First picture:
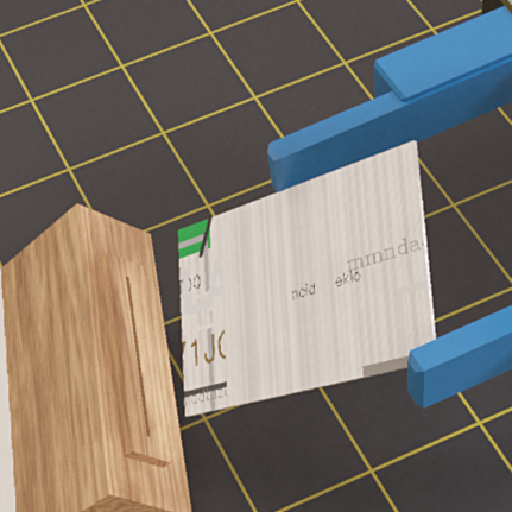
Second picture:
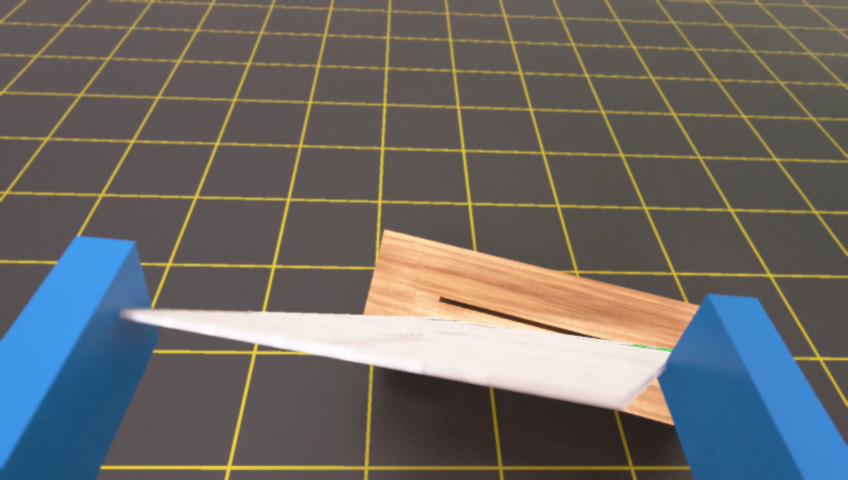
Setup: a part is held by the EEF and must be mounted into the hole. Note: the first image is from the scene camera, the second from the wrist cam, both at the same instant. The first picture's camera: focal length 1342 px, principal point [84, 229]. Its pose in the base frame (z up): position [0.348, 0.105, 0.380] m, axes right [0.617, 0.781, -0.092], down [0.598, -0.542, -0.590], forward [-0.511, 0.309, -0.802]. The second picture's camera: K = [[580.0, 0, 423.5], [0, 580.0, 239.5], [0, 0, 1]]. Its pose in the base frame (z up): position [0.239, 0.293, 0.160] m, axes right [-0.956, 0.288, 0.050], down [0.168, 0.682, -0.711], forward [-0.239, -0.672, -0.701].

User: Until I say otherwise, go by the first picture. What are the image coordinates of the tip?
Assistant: [182, 321]

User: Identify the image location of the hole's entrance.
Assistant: [138, 353]

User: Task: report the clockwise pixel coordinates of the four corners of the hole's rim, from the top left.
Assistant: [126, 278], [129, 280], [150, 433], [146, 432]

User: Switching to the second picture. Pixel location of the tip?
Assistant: [546, 334]

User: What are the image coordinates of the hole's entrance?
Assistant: [543, 326]

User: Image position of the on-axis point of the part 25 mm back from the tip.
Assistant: [512, 335]

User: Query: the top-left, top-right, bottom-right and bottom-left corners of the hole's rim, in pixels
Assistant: [443, 297], [649, 351], [648, 356], [442, 302]

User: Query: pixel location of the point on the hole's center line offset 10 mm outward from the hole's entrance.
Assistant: [544, 330]

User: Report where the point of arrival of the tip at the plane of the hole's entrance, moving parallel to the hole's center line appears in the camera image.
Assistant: [542, 326]

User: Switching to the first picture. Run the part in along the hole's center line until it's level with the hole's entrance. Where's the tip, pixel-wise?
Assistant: [138, 353]

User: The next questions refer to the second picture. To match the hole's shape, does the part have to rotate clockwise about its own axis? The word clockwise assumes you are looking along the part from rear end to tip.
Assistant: yes

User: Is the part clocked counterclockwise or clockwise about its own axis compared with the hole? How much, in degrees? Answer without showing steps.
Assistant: 8.4° counterclockwise

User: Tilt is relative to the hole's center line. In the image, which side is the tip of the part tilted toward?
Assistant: Right

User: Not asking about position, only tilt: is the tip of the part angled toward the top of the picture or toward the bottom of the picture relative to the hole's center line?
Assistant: down

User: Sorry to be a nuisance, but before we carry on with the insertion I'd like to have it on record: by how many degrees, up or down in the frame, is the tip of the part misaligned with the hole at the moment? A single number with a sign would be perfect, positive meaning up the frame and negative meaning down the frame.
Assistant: -4.6°
